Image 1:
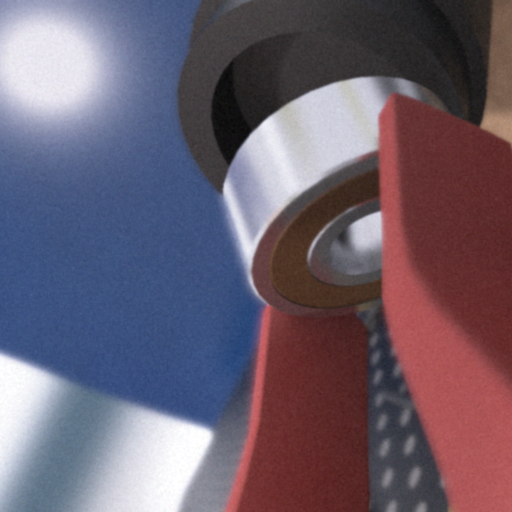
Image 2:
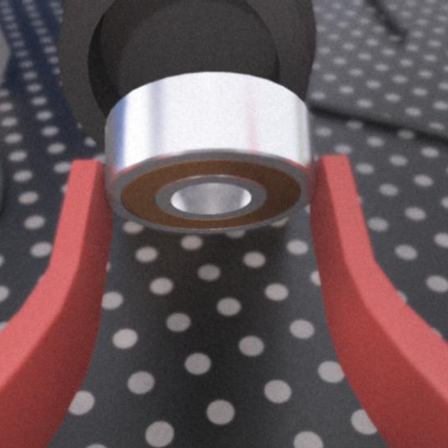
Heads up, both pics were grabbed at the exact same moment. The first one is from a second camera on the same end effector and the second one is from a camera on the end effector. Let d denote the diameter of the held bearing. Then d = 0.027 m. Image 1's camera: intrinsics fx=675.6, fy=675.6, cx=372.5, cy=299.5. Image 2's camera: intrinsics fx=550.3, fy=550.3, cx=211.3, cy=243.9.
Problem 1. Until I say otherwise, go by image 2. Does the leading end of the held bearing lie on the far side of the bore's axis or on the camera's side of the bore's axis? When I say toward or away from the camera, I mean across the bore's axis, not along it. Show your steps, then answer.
Image 2: leading end at [208, 133], bore at [183, 78]
Image 1: leading end at [343, 178], bore at [320, 139]
Let g be the gap along the axis, d the offset away from image 2's camera, and s the offset to the right in image 2
s ≈ 4.4 mm
In image 2 it looks 6.2 mm out along the axis: 0.42 g + 0.91 d - 0.06 s = 6.2
In image 1 it looks 3.1 mm out along the axis: 0.6 g + 0.22 d - 0.77 s = 3.1
Solving: g = 9.9 mm, d = 2.5 mm
Answer: far side
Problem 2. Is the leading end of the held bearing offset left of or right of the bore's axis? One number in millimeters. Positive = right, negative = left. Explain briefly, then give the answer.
Leading end at [208, 133], bore at [183, 78]
Gap along the axis ≈ 9.7 mm
Pushed straight in, it lands at [211, 100]
Its miss has a component of 30.2 px right
Scale that way ≈ 6.92 px/mm
Offset = 30.2 / 6.92 = 4.4 mm
Answer: 4.4
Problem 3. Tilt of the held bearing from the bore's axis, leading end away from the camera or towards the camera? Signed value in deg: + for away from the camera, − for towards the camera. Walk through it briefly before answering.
If it were straight, the held bearing would be seen about 30° from end-on
It's seen about 61° from end-on
Its back end leans 61 - 30 = 31° away from the camera, so its leading end points towards the camera
Answer: -31
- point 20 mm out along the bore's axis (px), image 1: [282, 251]
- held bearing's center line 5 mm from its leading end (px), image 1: [359, 211]
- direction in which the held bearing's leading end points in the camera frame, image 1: [-0.36, -0.80, 0.48]
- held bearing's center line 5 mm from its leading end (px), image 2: [209, 167]
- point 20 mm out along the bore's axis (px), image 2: [170, 152]
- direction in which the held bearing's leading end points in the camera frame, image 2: [-0.04, -0.95, 0.31]
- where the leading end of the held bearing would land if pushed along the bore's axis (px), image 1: [357, 128]
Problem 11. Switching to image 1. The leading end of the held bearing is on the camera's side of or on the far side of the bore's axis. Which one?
camera's side
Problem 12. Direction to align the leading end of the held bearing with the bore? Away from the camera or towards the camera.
away
